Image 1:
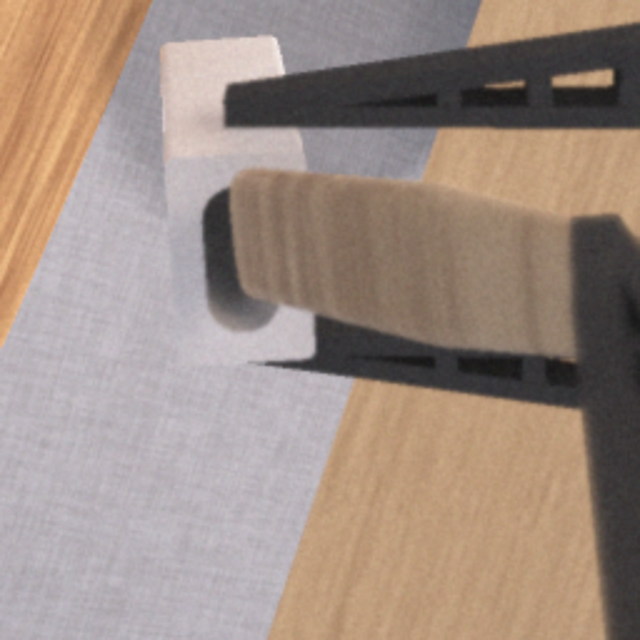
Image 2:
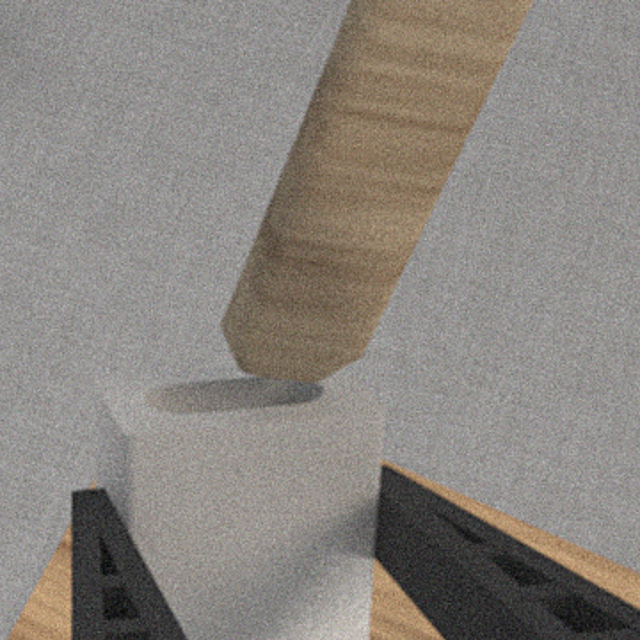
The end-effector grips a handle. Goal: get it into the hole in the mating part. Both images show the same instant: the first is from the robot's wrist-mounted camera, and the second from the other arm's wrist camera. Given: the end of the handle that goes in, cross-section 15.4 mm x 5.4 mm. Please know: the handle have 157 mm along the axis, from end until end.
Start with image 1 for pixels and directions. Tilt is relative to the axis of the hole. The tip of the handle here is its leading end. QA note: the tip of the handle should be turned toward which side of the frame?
Right
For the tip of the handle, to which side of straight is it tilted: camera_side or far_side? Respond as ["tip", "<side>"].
["tip", "far_side"]
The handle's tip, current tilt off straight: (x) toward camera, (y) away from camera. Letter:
y
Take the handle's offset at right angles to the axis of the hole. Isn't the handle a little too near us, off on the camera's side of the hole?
Yes
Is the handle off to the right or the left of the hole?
It's off to the right.
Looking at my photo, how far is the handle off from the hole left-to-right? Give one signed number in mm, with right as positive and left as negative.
+1.0 mm
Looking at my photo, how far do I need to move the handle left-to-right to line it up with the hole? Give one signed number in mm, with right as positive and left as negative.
-1.0 mm
